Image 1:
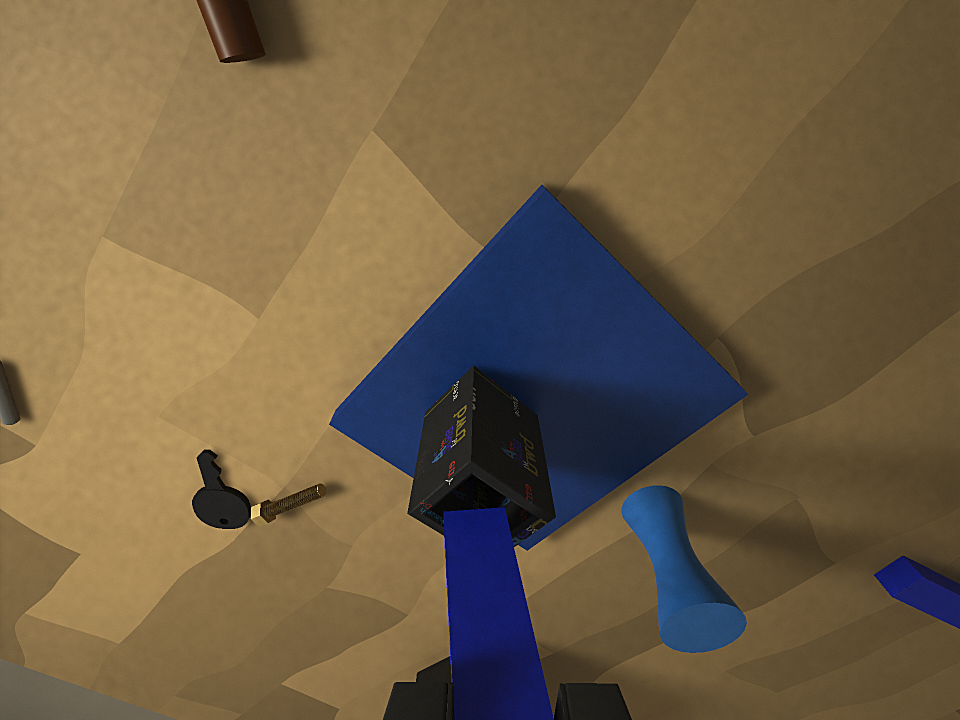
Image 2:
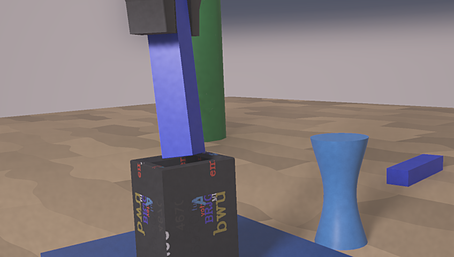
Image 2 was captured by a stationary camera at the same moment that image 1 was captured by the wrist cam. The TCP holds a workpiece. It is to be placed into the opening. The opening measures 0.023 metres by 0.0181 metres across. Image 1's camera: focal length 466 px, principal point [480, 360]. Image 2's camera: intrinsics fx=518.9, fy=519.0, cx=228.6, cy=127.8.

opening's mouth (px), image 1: [481, 516]
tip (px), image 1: [474, 526]
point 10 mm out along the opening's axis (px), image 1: [481, 546]
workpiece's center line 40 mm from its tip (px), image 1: [493, 667]
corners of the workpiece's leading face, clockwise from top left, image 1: [443, 511], [504, 506], [503, 540], [444, 545]
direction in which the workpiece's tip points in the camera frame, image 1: [-0.11, -0.39, 0.91]
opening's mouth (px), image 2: [181, 158]
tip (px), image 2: [184, 155]
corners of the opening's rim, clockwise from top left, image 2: [145, 159], [194, 151], [218, 157], [167, 166]
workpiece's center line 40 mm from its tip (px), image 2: [172, 53]
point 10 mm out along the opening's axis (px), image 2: [180, 133]
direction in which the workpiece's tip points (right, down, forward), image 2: [0.12, 0.99, 0.00]
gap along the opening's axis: 1.7 mm
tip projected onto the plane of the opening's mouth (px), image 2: [184, 159]
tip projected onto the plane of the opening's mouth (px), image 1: [474, 521]

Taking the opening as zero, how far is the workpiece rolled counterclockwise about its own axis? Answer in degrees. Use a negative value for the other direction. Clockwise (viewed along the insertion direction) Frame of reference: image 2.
41.6

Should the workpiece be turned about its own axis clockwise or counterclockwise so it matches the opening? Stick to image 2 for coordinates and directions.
clockwise

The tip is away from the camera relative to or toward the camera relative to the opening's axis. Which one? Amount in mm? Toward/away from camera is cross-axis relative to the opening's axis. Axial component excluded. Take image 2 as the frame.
toward, 2.6 mm

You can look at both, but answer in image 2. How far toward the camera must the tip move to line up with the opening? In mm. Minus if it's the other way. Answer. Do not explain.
-2.6

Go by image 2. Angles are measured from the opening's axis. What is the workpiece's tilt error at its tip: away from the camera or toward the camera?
The tip is off by 8.0° toward the camera.

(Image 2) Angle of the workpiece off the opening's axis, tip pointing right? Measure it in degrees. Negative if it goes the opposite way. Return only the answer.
3.8

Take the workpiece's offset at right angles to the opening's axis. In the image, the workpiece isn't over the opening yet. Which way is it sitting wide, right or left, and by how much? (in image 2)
Right, 1.2 mm

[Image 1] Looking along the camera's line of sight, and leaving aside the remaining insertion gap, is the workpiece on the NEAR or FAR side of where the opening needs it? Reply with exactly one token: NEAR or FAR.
FAR
